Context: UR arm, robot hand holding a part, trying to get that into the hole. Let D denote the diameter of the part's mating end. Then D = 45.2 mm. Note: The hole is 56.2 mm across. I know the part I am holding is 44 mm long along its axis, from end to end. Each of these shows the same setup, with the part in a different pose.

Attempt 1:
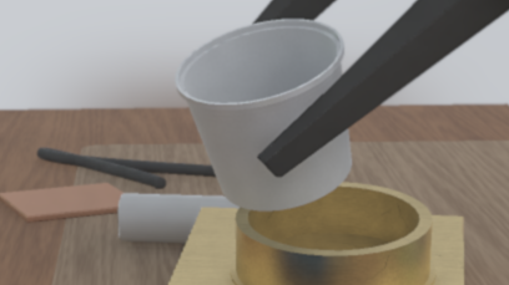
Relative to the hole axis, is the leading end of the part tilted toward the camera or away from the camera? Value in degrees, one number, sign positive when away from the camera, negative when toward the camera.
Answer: 11
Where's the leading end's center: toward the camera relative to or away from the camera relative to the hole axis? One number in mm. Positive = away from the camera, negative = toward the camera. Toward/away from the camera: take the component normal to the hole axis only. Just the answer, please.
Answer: 21.2
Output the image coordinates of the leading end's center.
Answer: (286, 173)
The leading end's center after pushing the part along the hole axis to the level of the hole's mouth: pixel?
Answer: (286, 193)
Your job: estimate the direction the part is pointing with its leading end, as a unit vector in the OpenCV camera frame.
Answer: [0.24, 0.80, 0.55]

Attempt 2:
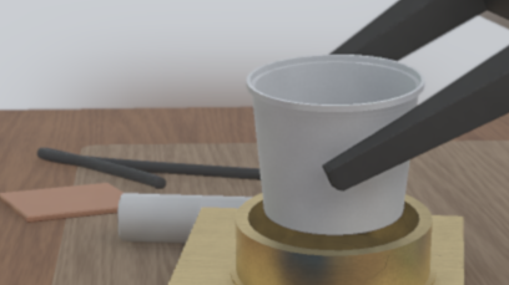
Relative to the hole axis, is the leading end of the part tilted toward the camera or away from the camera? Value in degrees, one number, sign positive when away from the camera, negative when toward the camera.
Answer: 0
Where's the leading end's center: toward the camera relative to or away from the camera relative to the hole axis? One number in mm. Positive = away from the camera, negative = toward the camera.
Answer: 0.0
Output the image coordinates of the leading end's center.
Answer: (333, 207)
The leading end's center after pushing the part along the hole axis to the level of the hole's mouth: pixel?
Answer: (333, 216)
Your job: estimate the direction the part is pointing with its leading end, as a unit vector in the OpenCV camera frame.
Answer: [0.03, 0.91, 0.41]

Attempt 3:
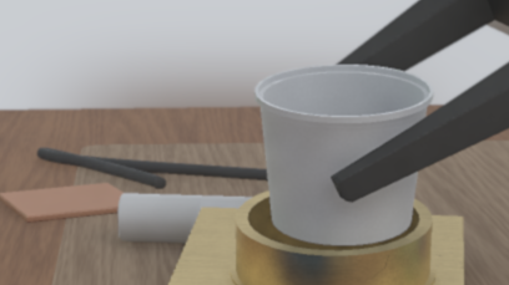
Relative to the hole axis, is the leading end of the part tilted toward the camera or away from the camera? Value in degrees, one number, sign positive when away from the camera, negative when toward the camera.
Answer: 0
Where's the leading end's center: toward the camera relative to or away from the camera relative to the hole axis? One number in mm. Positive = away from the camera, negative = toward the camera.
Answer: -1.7
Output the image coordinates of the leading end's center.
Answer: (341, 218)
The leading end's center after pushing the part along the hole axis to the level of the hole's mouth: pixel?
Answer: (341, 218)
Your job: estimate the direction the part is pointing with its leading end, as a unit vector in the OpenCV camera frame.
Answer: [0.03, 0.91, 0.41]

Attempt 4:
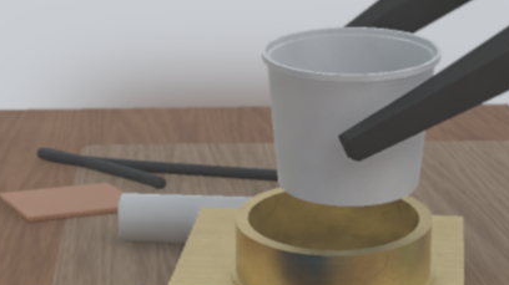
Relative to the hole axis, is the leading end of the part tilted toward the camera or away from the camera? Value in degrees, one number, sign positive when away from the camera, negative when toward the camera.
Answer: 0
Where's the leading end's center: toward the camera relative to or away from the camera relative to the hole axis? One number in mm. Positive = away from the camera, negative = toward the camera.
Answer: 2.0
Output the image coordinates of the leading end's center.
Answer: (347, 180)
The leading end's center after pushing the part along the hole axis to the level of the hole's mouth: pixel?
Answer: (347, 214)
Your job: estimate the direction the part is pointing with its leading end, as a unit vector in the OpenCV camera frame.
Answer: [0.03, 0.91, 0.41]

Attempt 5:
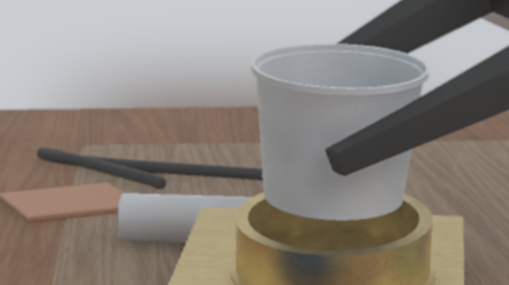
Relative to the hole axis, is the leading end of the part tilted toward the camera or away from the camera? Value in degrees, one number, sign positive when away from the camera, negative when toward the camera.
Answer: -2
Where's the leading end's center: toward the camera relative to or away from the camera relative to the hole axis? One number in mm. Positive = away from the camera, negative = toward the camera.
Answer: 1.1
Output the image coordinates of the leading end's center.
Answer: (333, 195)
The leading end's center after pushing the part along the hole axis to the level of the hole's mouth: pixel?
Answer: (332, 215)
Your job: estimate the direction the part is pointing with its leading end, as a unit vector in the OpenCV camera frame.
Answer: [-0.01, 0.92, 0.39]

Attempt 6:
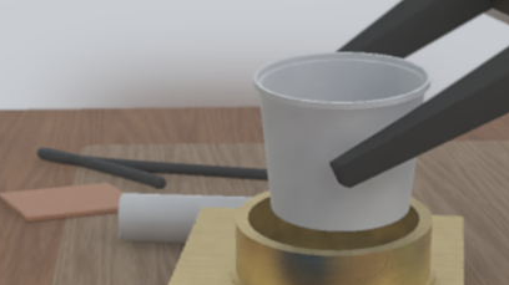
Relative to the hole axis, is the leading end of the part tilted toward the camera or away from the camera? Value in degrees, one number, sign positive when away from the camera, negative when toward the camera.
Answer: 0
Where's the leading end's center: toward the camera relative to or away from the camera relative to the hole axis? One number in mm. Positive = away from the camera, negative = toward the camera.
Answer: 3.1
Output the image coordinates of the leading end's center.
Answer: (340, 204)
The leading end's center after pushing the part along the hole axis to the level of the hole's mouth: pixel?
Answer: (339, 213)
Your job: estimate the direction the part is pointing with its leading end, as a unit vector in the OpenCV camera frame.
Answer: [0.03, 0.91, 0.41]

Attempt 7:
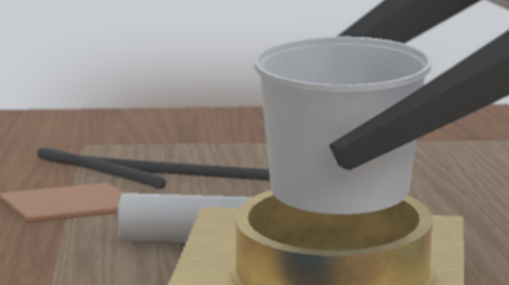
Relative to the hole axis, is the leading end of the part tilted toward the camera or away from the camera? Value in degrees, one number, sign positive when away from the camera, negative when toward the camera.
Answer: 0
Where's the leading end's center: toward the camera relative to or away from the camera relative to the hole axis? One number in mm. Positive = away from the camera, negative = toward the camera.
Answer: 7.0
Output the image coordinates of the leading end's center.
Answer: (339, 188)
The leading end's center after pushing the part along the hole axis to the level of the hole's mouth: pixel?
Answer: (339, 208)
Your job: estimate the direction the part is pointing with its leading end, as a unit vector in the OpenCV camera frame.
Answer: [0.03, 0.91, 0.41]

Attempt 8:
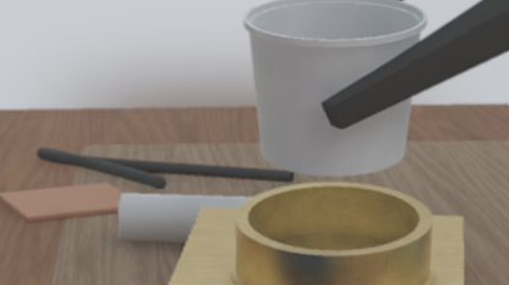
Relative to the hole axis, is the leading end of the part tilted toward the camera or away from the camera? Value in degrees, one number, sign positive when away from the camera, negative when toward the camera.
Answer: 0
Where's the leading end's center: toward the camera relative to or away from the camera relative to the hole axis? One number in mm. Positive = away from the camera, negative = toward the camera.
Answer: -4.8
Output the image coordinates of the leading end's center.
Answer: (332, 151)
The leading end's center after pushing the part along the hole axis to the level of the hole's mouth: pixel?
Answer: (331, 222)
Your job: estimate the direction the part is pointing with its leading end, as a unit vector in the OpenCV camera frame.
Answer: [0.03, 0.91, 0.42]
